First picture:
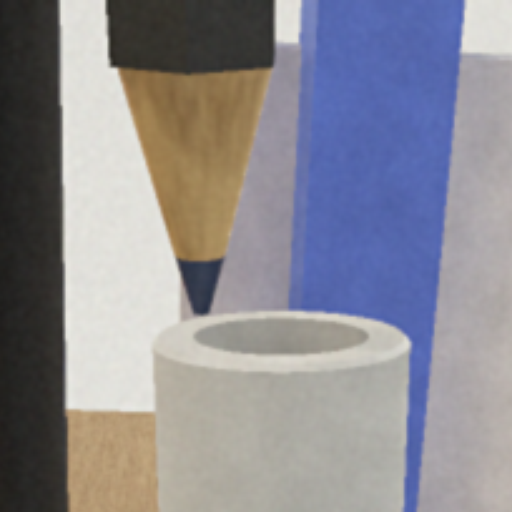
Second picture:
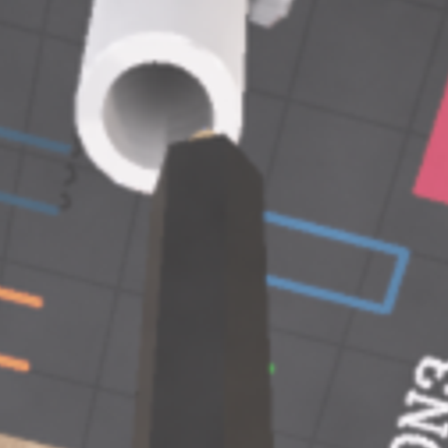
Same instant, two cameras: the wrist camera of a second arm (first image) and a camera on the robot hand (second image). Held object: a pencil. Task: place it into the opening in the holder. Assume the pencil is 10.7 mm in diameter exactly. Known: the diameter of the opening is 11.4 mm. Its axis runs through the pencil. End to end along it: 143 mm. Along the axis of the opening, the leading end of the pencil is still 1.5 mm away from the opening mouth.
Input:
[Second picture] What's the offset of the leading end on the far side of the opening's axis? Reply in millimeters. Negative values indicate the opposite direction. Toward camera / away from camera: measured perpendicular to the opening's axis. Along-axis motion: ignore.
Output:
0.4
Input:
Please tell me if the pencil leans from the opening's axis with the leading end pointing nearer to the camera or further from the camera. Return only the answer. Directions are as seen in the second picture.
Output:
further
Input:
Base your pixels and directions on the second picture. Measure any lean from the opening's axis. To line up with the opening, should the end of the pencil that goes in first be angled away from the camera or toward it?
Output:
toward
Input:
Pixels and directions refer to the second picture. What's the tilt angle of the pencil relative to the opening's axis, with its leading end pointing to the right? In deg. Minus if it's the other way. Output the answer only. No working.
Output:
-1
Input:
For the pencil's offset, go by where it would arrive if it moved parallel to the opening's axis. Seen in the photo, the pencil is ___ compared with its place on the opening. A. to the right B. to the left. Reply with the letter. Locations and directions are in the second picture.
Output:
A
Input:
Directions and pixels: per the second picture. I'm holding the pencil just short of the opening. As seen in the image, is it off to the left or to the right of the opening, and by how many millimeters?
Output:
To the right, 5.1 mm
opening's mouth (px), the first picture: (281,335)
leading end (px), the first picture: (201,313)
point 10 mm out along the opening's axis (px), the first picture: (281,169)
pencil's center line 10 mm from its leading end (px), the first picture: (196,145)
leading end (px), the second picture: (208,133)
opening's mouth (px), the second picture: (158,116)
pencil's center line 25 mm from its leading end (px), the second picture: (206,227)
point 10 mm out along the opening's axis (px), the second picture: (153,160)
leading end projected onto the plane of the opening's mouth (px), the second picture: (208,126)
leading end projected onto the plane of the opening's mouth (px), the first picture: (201,337)
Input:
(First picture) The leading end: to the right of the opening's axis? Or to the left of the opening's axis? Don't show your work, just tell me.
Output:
left
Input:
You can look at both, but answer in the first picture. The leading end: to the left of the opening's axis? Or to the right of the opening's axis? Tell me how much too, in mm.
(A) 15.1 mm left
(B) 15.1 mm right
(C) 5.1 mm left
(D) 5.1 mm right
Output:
C
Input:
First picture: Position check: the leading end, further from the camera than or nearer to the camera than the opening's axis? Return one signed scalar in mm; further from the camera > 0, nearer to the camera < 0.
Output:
-0.5
